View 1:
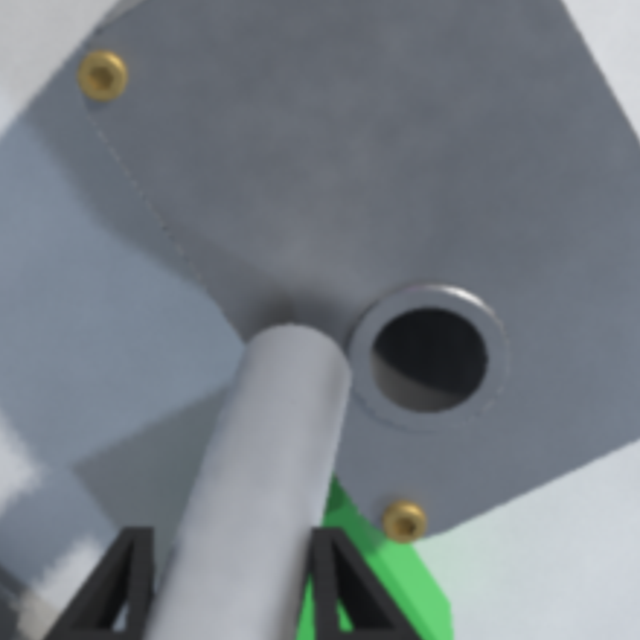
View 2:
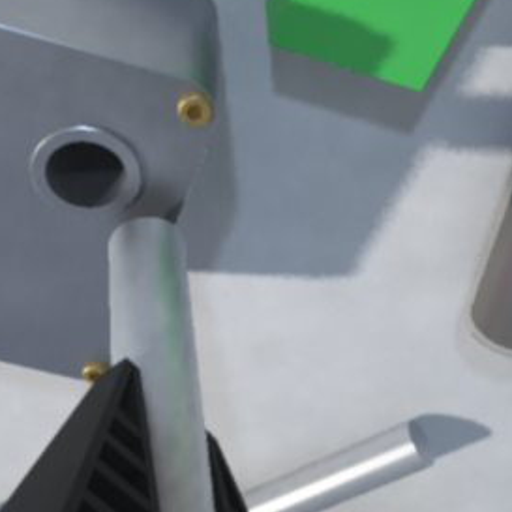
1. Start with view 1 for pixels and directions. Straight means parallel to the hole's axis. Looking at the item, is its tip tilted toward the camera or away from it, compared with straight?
toward
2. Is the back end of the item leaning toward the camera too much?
No
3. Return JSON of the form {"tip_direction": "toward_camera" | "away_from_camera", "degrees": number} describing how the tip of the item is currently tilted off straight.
{"tip_direction": "toward_camera", "degrees": 3}
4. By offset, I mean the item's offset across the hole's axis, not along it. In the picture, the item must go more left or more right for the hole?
More right
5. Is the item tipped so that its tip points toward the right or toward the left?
Its tip points toward the right.
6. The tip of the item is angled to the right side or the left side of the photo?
It is angled to the right side.
